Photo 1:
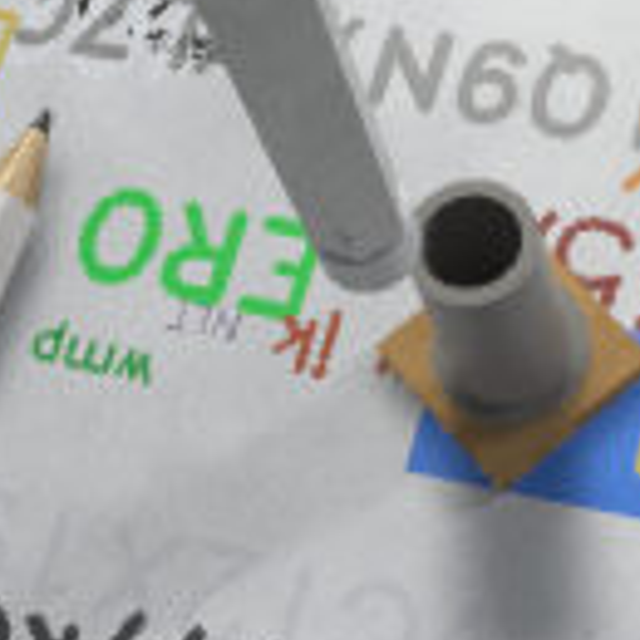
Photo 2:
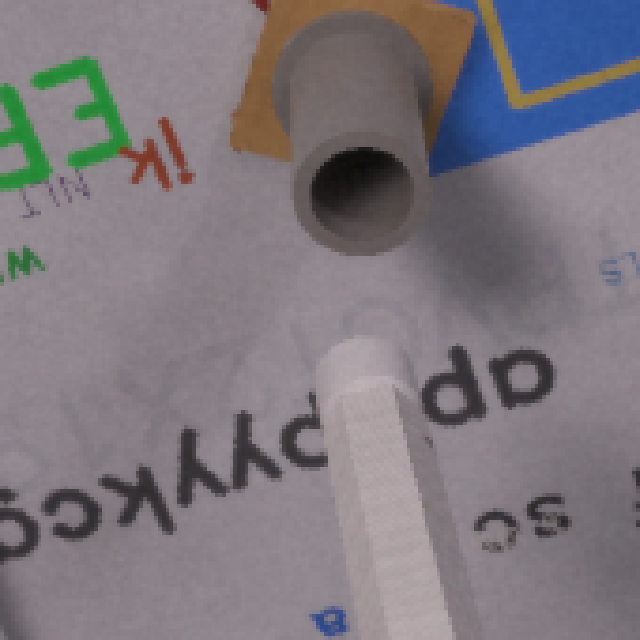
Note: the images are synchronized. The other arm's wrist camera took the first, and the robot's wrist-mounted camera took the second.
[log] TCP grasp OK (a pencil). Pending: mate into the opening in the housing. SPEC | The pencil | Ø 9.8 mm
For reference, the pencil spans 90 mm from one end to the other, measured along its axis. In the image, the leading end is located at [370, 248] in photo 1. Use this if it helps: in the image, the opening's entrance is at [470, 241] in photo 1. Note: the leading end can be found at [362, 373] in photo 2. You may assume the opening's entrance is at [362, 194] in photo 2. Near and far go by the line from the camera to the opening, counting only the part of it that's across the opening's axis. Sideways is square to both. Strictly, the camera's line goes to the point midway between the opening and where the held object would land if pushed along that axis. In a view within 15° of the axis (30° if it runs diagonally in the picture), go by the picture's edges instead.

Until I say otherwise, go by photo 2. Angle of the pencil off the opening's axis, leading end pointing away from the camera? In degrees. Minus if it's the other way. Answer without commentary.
-3
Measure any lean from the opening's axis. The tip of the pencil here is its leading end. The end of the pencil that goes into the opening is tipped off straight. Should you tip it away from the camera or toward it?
away
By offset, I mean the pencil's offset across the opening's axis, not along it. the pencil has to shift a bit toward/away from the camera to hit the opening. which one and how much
toward, 10.7 mm
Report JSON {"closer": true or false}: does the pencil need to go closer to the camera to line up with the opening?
{"closer": true}
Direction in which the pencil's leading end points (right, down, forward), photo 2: [-0.11, -0.49, 0.86]
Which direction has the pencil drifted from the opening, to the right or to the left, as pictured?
It has drifted to the left.
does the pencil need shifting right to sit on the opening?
yes
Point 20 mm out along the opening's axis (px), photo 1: [436, 149]
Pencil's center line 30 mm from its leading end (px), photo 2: [405, 565]
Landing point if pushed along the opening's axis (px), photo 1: [405, 323]
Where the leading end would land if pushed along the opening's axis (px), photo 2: [355, 288]
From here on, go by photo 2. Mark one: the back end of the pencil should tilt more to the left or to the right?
left
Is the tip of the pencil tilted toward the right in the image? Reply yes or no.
no
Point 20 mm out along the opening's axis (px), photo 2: [371, 287]
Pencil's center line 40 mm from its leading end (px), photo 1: [289, 58]
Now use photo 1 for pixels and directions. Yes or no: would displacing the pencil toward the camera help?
No
